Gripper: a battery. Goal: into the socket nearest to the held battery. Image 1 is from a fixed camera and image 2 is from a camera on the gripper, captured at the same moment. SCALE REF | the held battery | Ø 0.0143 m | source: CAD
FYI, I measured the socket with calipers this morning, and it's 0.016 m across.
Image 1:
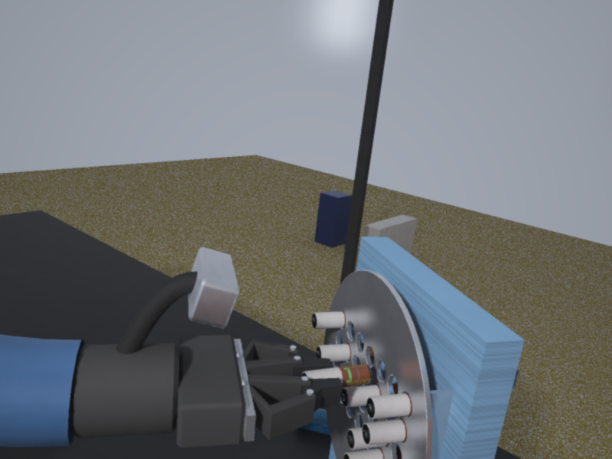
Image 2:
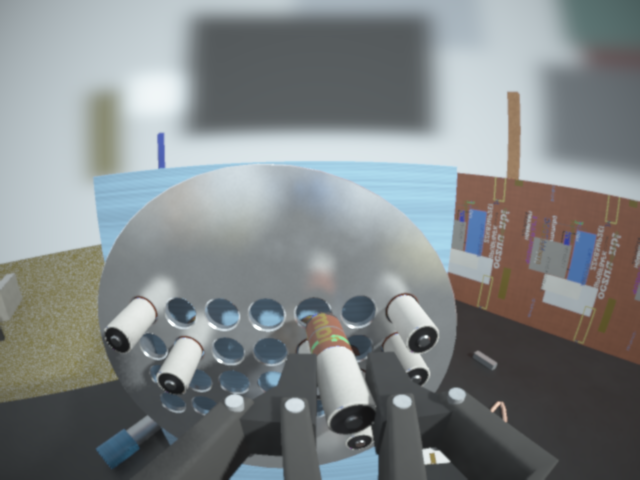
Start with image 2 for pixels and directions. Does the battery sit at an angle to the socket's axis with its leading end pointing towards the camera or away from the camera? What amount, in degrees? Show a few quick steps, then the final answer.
Leading end at [322, 327]
50 mm back along its center line: [353, 420]
If it were straight, that would be at [338, 421]
The difference has a component of 1.5 px away from the camera
At about 2.2 px/mm, that's 1.5 / 2.2 = 0.7 mm
Its rear end leans asin(0.7 / 50) = 1° that way, so its leading end points towards the camera
Answer: 1° towards
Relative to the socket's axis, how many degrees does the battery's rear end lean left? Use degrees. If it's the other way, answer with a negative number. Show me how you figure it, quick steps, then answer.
Leading end at [322, 327]
50 mm back along its center line: [353, 420]
If it were straight, that would be at [338, 421]
The difference has a component of 15.3 px right
At about 3.73 px/mm, that's 15.3 / 3.73 = 4.1 mm
Its rear end leans asin(4.1 / 50) = 5° that way, so its leading end points left
Answer: -5
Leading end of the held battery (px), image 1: [367, 373]
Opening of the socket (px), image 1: [380, 370]
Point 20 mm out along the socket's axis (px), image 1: [356, 372]
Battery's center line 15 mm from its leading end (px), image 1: [349, 375]
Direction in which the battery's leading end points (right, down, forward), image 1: [0.93, -0.01, 0.38]
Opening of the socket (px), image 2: [313, 314]
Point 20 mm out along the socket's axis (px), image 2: [315, 339]
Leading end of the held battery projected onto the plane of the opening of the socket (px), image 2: [320, 312]
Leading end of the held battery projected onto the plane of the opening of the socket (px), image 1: [382, 372]
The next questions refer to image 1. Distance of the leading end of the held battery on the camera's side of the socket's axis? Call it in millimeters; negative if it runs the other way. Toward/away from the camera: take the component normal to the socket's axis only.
3.1
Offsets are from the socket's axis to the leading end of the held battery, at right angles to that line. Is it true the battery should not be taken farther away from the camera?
No
